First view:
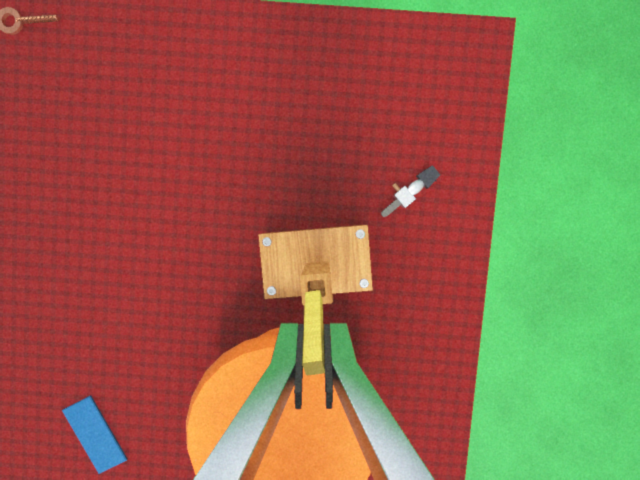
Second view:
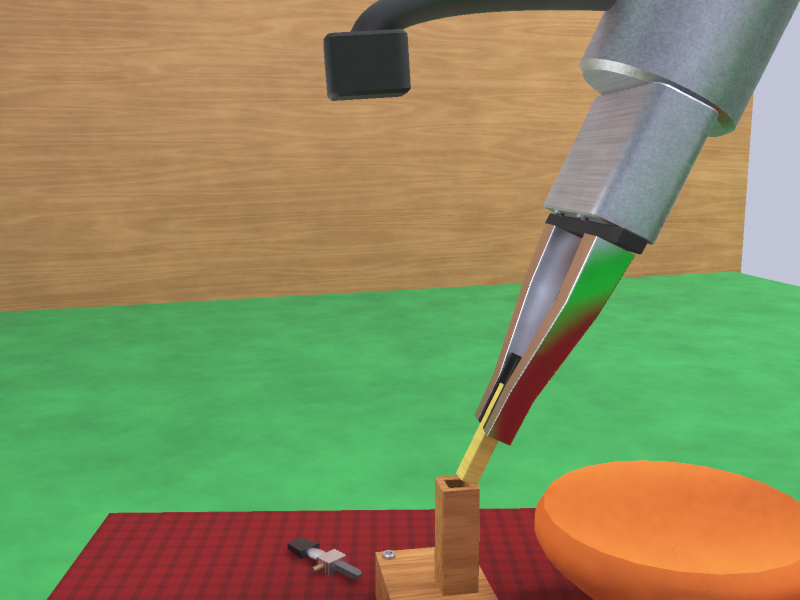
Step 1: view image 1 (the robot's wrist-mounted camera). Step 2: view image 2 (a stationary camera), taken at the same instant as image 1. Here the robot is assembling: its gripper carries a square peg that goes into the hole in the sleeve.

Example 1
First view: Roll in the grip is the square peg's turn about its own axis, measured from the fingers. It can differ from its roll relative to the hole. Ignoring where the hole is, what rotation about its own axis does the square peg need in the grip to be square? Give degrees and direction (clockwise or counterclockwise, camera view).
11° clockwise
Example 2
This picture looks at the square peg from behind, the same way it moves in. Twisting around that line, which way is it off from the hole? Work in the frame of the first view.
Counterclockwise.
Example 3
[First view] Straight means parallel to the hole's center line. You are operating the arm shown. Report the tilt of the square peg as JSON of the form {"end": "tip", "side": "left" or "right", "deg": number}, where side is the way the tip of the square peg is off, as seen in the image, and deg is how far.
{"end": "tip", "side": "left", "deg": 2}
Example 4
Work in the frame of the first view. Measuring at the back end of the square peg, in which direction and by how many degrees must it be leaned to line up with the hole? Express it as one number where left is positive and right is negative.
+2°
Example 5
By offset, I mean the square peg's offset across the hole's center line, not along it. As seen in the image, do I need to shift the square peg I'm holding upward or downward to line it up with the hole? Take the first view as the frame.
upward
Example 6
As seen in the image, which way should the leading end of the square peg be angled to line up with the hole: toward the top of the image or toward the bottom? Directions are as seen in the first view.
bottom
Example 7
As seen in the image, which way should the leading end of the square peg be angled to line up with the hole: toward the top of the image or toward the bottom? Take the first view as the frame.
bottom
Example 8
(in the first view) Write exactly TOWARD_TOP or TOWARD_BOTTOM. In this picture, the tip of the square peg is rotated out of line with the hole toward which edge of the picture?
TOWARD_TOP
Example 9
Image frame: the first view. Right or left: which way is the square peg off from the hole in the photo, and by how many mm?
Left, 1.3 mm
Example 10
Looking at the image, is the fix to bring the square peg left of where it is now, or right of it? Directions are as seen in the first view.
The fix is to bring it right.
